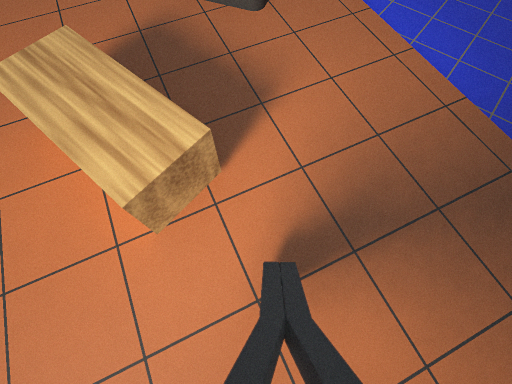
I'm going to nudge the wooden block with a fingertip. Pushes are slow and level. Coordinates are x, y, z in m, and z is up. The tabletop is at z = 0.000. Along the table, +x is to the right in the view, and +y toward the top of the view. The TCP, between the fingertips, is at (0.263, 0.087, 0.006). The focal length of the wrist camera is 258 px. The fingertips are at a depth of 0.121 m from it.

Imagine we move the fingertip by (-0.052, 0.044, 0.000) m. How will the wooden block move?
It slides along with almost no turn.

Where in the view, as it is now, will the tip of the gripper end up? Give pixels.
(179, 188)

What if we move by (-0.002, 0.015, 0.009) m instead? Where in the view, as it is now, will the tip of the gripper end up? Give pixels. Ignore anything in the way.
(275, 235)
